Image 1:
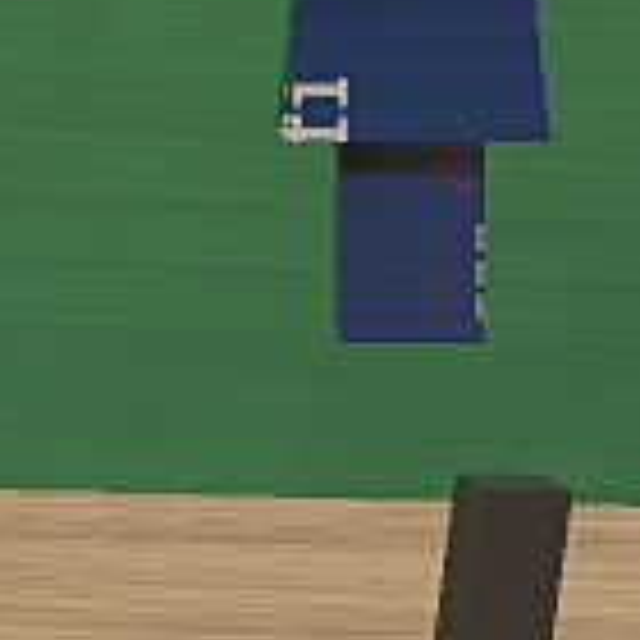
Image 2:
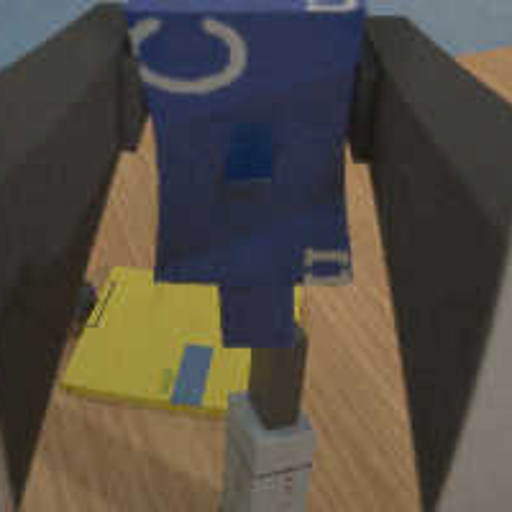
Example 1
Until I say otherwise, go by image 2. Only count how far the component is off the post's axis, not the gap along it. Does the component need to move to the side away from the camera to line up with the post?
Yes

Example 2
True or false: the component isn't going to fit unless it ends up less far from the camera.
False

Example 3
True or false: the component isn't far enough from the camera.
True

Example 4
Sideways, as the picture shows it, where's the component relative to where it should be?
Too far left

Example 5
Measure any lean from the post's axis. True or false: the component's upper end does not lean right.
true

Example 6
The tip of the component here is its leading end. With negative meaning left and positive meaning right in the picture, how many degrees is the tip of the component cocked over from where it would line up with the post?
4°

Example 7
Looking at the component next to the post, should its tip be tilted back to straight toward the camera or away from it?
Its tip should be tilted back toward the camera.

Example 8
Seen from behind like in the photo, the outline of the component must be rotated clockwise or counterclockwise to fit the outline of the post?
counterclockwise

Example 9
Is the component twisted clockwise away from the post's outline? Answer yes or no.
Yes

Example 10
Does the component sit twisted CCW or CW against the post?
It sits twisted 23° CW.
